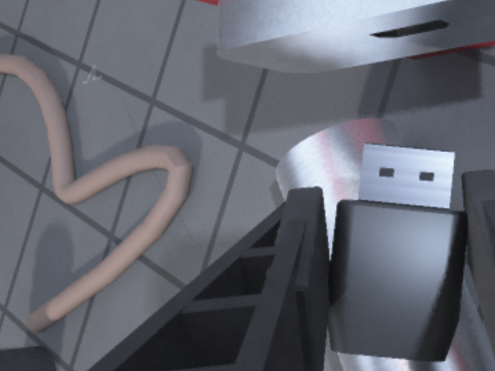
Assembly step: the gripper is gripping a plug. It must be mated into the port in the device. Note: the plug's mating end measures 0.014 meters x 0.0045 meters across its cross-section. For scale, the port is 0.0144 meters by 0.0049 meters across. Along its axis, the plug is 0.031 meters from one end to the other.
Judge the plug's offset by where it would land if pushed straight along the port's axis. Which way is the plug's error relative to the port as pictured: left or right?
Left
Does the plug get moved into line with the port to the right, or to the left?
right
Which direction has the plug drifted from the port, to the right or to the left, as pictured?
It has drifted to the left.
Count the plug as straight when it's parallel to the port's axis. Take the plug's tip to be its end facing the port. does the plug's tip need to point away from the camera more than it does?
yes
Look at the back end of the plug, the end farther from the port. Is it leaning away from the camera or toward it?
Away
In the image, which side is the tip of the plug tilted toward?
Right
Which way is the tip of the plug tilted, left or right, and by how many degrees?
Right, 7 degrees
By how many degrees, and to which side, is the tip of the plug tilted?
7° to the right
